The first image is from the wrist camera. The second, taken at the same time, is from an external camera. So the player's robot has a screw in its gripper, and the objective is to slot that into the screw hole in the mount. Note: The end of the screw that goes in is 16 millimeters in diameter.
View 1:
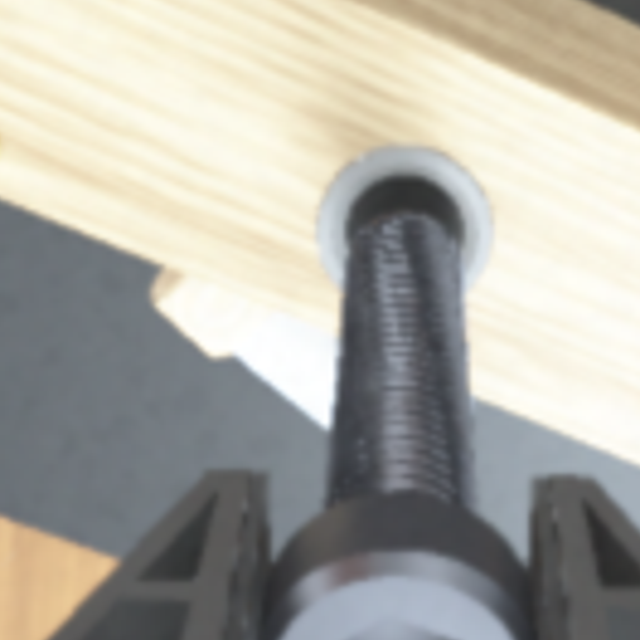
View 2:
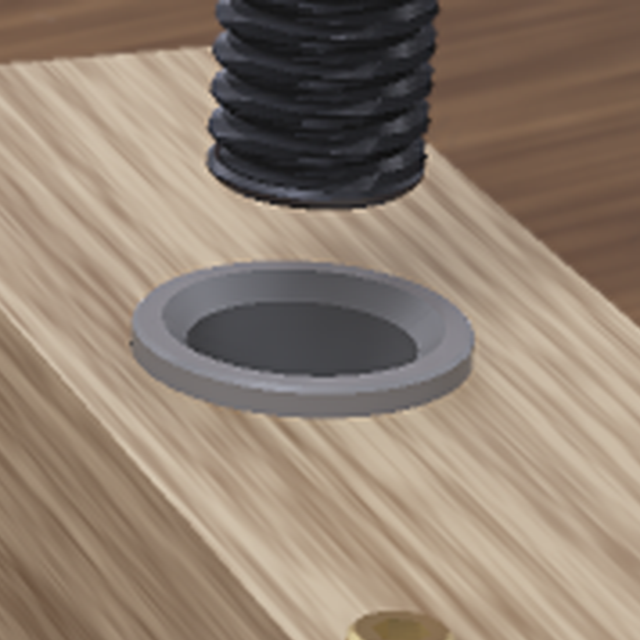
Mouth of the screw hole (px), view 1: (404, 236)
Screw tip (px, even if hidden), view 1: (404, 267)
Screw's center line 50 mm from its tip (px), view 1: (401, 442)
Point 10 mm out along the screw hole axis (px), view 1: (404, 263)
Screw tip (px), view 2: (314, 173)
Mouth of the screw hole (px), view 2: (303, 321)
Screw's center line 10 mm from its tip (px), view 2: (324, 38)
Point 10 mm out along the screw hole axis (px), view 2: (313, 190)
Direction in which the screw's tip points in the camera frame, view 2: [0.00, 0.88, 0.47]
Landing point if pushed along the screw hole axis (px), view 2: (302, 321)
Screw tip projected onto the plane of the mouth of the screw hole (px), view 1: (404, 236)
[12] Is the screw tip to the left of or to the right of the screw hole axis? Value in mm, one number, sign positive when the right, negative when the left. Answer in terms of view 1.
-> 0.0
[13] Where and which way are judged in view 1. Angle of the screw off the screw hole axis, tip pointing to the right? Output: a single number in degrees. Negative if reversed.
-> 0
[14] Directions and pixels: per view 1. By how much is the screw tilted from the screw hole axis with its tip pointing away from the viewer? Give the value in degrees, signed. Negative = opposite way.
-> 0
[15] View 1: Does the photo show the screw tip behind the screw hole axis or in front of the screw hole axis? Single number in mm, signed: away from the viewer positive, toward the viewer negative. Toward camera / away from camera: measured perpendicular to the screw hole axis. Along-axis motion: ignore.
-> 0.0
